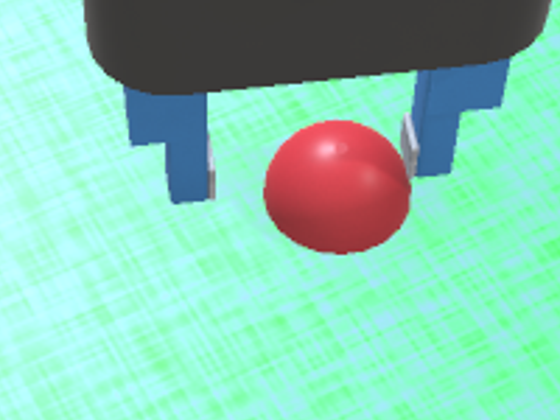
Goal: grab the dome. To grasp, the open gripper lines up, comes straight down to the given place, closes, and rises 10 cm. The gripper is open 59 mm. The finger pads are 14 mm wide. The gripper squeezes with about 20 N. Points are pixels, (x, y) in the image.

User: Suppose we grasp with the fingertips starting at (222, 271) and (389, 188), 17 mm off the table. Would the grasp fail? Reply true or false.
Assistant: true
